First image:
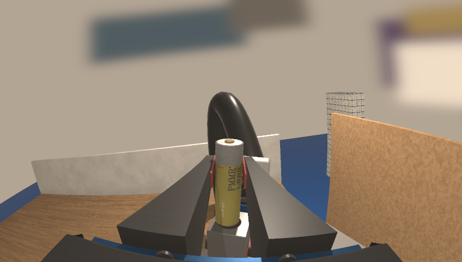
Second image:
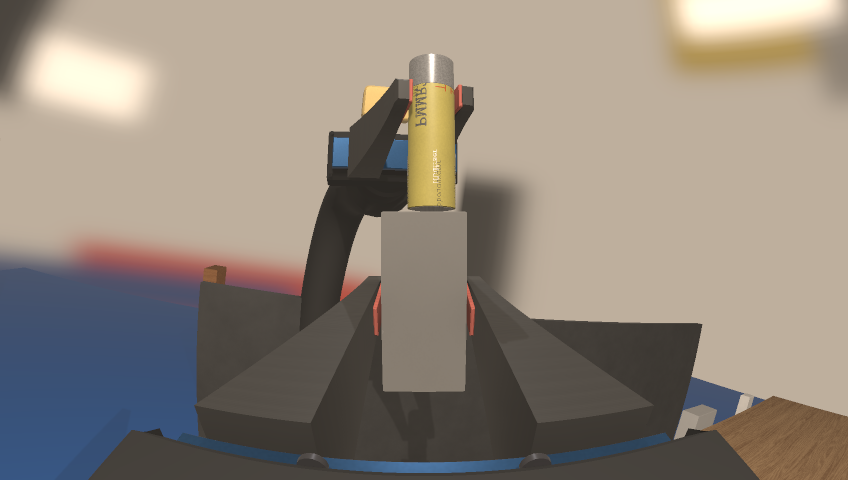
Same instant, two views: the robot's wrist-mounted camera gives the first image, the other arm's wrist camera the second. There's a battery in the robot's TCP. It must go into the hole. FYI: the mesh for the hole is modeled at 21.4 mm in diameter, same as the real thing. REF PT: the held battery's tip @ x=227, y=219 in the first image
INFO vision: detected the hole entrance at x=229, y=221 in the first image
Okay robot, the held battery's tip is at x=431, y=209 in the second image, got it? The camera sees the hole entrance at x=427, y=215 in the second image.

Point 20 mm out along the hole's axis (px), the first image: x=229, y=202
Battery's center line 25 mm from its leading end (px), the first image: x=228, y=195
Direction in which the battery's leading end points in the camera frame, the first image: [-0.03, 0.98, 0.21]
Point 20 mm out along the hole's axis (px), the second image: x=427, y=170
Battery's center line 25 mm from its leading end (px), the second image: x=431, y=153
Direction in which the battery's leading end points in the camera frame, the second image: [0.00, 1.00, -0.03]
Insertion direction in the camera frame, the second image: [0.00, 1.00, -0.03]
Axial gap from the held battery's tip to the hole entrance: 2.7 mm
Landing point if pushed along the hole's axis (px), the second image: x=431, y=215
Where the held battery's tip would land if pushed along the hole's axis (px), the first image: x=227, y=221
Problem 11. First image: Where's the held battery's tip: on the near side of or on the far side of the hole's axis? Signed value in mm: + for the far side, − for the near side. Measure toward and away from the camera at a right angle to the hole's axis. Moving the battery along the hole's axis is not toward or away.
-0.3
